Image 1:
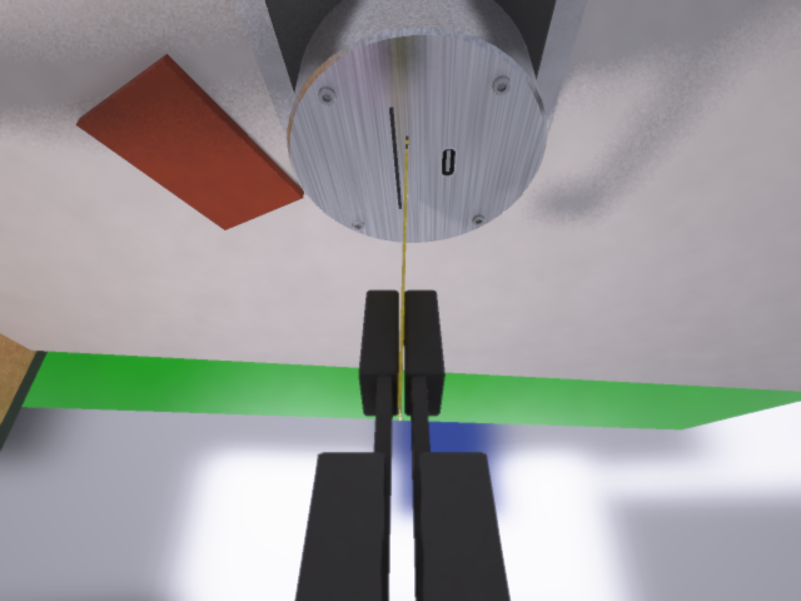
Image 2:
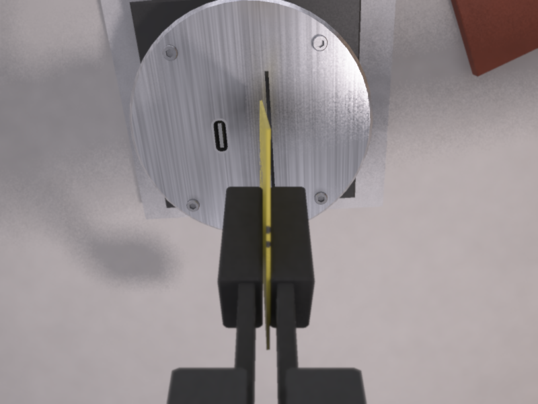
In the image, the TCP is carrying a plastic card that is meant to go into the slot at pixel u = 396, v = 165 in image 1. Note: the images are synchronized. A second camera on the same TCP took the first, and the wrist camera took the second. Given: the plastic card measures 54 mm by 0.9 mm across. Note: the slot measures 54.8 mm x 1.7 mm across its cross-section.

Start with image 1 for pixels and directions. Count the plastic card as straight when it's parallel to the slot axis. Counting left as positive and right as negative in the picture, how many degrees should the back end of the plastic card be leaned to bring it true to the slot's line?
-2°
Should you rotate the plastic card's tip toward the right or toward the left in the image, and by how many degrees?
Toward the left, 2°
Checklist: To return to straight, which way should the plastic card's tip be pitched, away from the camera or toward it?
The tip should be pitched 9° away from the camera.
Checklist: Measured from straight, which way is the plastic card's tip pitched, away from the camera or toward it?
The tip is pitched 9° toward the camera.
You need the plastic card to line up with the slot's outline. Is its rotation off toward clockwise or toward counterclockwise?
It's off toward clockwise.
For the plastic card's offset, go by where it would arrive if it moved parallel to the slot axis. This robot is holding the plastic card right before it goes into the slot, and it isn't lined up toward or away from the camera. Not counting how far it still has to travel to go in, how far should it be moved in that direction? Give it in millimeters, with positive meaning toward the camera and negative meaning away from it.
-7.6 mm
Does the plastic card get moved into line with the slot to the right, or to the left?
left
